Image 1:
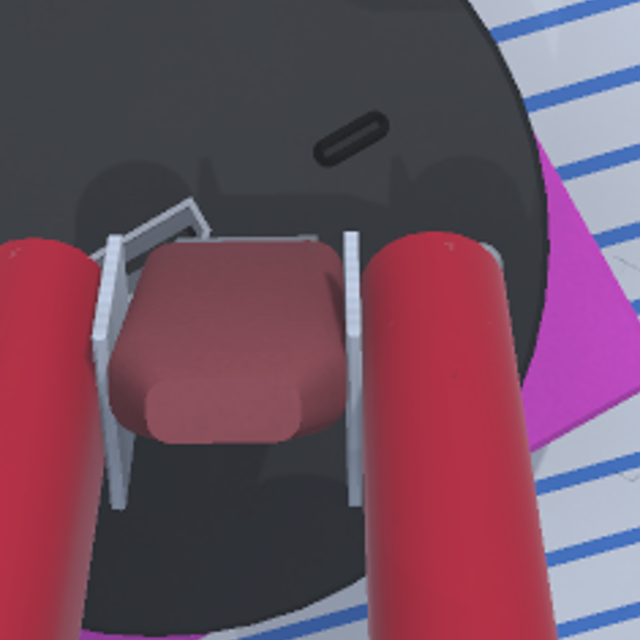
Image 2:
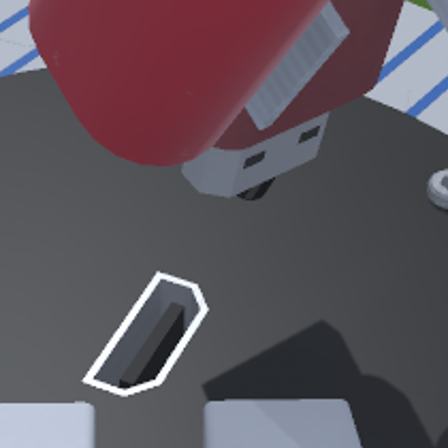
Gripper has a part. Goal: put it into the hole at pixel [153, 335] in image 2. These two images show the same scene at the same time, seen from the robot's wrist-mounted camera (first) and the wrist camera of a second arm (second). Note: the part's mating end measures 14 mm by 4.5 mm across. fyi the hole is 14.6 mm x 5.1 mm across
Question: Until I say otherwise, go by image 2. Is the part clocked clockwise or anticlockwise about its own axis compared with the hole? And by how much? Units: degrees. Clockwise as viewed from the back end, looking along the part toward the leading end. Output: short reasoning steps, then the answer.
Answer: Across its leading end, its midline runs from [242, 146] to [273, 179]
Matched to the hole, that would run from [235, 152] to [280, 172]
So it's rolled about 29° clockwise
Final answer: 29° clockwise
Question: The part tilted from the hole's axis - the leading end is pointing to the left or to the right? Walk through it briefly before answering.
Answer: Leading end at [257, 162]
10 mm back along its center line: [278, 84]
If it were straight, that would be at [263, 71]
The difference has a component of 15.5 px to the right
At about 11.72 px/mm, that's 15.5 / 11.72 = 1.3 mm
Its back end leans asin(1.3 / 10) = 7° that way, so its leading end points to the left
Final answer: left
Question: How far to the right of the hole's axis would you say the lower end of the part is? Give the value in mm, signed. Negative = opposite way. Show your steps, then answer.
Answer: Leading end at [257, 162], hole at [153, 335]
Gap along the axis ≈ 14.2 mm
Pushed straight in, it lands at [251, 278]
Its miss has a component of 96.2 px to the right
Scale that way ≈ 10.67 px/mm
Offset = 96.2 / 10.67 = 9.0 mm
Final answer: 9.0
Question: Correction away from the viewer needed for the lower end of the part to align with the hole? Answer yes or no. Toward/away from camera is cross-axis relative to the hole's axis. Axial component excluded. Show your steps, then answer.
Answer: Leading end at [257, 162], hole at [153, 335]
Gap along the axis ≈ 14.2 mm
Pushed straight in, it lands at [251, 278]
Its miss has a component of 60.8 px away from the viewer
Scale that way ≈ 7.41 px/mm
Offset = 60.8 / 7.41 = 8.2 mm
Final answer: no
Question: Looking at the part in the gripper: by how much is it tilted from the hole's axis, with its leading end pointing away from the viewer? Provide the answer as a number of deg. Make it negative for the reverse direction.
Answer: 9
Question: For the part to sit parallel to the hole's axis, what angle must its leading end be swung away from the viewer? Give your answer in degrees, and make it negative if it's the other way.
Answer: -9
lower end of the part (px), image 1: [247, 258]
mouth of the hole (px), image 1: [143, 259]
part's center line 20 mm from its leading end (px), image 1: [238, 316]
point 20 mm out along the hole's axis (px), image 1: [119, 272]
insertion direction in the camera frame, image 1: [0.02, -0.11, 0.99]
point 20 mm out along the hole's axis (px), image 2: [153, 167]
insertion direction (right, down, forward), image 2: [0.01, 0.76, 0.65]
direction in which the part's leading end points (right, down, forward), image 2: [-0.12, 0.64, 0.76]
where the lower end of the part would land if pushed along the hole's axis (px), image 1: [254, 250]
